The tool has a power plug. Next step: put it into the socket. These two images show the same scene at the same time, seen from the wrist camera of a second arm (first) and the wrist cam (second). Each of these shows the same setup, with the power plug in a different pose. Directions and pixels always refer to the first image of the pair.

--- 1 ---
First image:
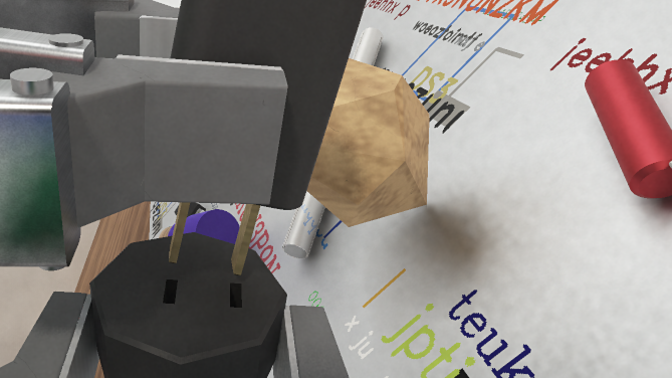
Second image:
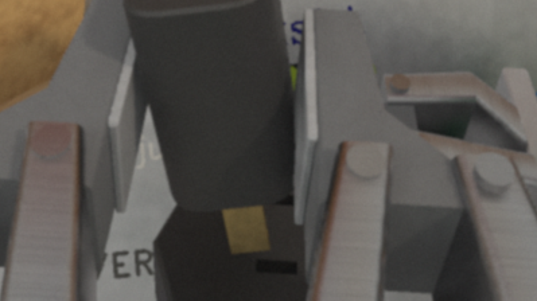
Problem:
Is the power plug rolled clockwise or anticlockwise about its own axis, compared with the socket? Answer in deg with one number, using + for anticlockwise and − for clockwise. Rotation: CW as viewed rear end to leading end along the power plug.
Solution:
2

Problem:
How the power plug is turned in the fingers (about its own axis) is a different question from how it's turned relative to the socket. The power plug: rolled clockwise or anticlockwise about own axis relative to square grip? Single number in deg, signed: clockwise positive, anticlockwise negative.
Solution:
-1

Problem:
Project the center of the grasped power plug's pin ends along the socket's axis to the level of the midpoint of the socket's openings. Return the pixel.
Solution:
x=203, y=277

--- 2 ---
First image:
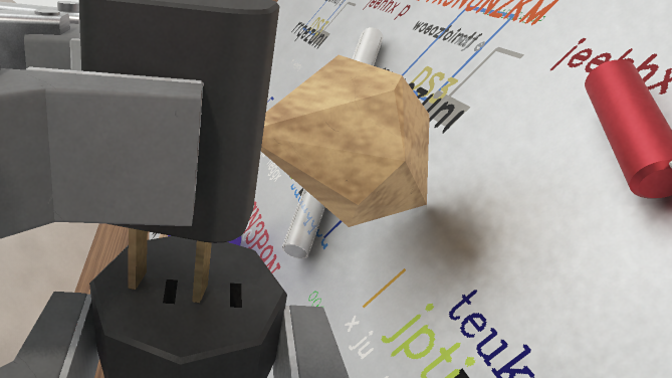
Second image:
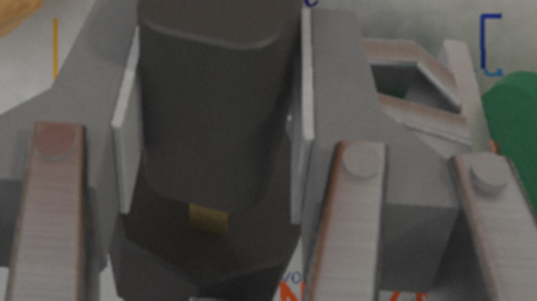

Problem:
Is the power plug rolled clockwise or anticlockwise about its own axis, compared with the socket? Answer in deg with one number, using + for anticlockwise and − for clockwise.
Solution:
-12

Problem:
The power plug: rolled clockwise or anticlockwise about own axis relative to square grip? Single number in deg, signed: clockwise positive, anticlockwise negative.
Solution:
12

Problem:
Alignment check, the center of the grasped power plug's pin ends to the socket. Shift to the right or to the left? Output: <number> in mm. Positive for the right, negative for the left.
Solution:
6.7

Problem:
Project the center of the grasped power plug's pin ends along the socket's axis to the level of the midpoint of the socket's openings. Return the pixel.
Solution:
x=168, y=289

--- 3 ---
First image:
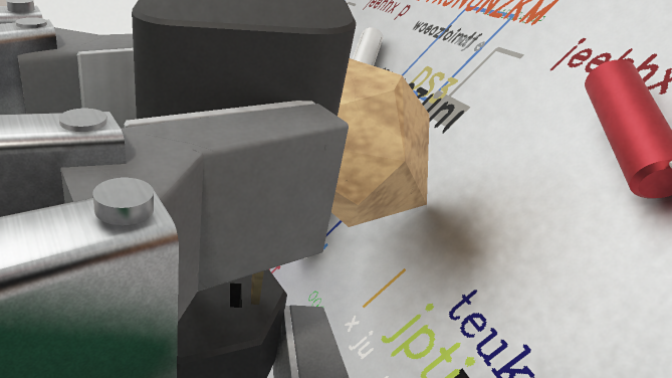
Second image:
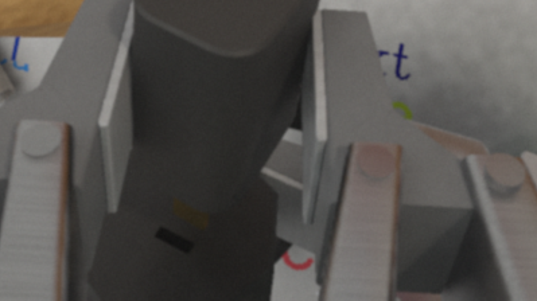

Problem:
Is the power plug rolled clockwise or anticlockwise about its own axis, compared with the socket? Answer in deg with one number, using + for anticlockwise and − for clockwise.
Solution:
-2

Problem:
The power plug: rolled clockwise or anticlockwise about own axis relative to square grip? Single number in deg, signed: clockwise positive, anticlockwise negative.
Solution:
26

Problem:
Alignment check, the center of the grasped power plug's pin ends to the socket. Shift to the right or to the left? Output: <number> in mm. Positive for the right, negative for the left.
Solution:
-3.5

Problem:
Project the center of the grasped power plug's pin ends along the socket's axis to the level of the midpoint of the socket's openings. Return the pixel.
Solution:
x=221, y=298

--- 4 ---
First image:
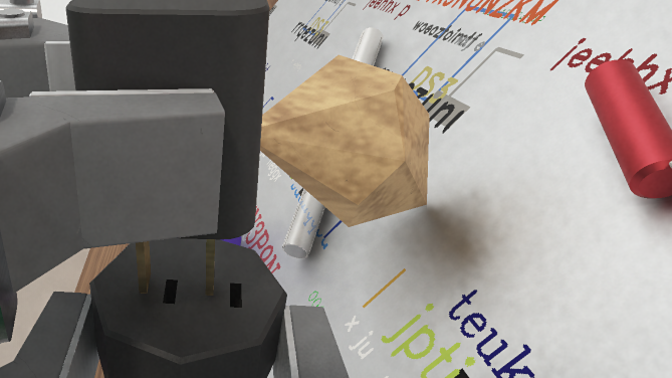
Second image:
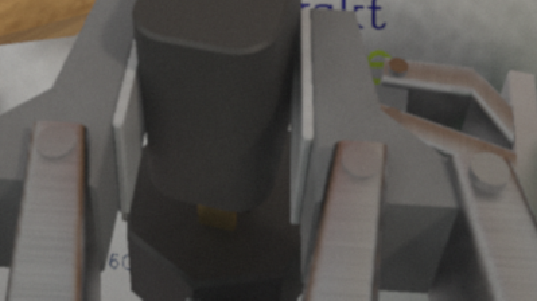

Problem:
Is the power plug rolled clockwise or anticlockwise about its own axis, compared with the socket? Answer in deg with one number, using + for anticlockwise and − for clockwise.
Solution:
0

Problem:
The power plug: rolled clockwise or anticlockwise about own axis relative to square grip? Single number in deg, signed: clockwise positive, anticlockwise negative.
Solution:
12

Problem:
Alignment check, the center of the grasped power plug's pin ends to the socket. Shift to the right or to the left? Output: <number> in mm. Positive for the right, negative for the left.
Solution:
5.0

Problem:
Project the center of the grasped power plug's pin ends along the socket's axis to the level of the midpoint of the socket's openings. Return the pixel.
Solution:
x=177, y=287

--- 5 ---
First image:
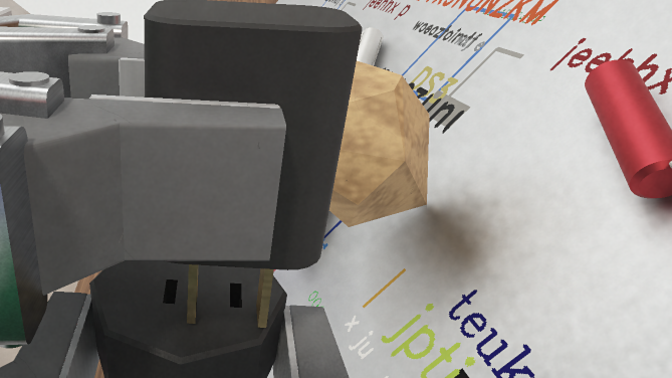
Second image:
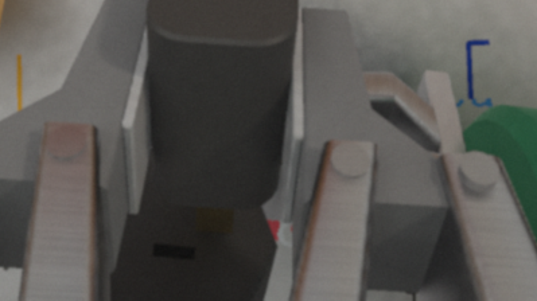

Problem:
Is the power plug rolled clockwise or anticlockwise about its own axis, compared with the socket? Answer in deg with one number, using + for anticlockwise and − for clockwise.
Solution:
0

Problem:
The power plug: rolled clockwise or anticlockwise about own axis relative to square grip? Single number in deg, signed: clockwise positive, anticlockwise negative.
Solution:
0

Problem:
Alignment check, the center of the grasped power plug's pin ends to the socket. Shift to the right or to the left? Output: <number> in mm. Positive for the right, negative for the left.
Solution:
-4.7

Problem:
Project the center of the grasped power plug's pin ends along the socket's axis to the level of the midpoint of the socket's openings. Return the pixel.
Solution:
x=226, y=317
